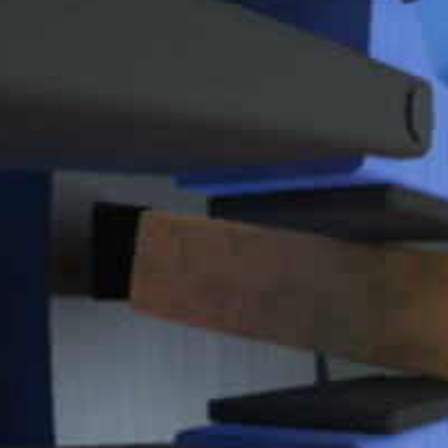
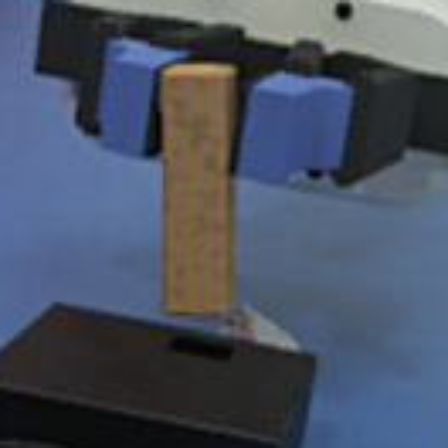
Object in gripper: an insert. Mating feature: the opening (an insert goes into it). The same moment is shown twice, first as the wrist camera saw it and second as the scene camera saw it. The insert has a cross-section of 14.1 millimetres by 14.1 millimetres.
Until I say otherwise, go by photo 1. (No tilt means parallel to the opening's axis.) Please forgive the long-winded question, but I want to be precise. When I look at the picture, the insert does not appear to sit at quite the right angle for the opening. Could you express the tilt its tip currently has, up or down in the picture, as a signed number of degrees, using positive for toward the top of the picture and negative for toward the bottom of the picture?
+9°

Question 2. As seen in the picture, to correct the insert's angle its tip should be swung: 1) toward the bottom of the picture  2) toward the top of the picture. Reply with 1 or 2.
1

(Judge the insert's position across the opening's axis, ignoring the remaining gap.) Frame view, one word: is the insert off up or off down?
down

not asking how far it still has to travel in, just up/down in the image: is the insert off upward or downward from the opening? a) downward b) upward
a

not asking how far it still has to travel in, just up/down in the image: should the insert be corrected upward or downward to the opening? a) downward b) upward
b
